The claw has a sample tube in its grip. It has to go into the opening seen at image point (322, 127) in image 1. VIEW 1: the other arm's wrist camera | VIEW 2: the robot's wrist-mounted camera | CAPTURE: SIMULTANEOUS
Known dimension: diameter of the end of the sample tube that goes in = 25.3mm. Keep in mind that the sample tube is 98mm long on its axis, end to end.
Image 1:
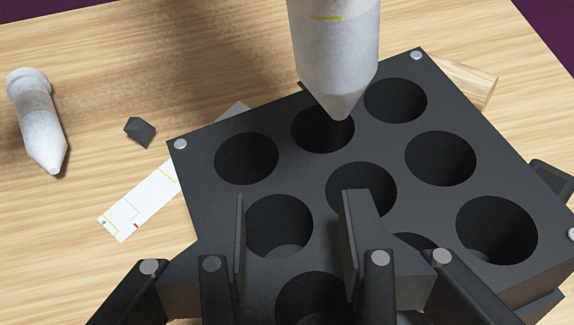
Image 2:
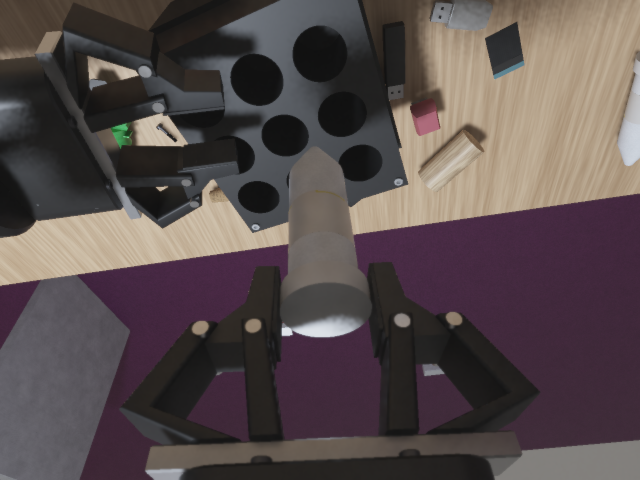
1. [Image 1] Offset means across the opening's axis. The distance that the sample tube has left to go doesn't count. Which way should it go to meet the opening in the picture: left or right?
Left
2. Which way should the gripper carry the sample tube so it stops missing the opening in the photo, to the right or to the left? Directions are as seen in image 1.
It should carry it to the left.
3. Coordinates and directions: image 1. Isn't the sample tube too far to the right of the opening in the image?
Yes
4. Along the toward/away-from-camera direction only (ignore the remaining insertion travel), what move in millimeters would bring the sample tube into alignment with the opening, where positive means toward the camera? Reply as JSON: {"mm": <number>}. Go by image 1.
{"mm": -16}
